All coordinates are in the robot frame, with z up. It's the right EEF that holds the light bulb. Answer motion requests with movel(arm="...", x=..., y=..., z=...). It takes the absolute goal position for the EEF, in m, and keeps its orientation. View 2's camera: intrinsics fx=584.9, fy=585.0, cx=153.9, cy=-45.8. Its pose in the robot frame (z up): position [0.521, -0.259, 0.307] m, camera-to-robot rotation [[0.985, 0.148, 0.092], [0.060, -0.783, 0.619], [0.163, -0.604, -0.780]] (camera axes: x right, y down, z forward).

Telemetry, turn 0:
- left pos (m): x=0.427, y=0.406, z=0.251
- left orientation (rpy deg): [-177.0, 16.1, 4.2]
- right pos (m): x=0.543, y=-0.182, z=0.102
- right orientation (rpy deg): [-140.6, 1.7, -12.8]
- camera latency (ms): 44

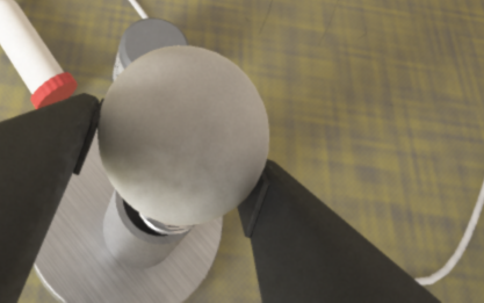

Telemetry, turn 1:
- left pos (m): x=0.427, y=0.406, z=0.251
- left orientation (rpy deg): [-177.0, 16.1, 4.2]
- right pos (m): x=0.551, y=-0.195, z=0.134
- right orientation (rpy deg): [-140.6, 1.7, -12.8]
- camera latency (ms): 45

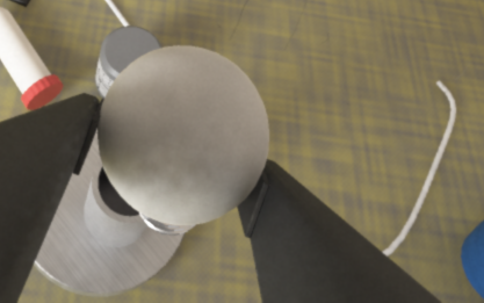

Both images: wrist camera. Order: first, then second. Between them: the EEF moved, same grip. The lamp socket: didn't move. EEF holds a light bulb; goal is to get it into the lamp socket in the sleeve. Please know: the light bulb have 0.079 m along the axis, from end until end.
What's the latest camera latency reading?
45 ms
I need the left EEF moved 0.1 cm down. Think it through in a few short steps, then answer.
Now at x=0.427, y=0.406, z=0.251
Move by x=0.000, y=0.000, z=-0.001
x: 0.427 + 0.000 = 0.427
y: 0.406 + 0.000 = 0.406
z: 0.251 - 0.001 = 0.250
So: movel(arm="left", x=0.427, y=0.406, z=0.250)
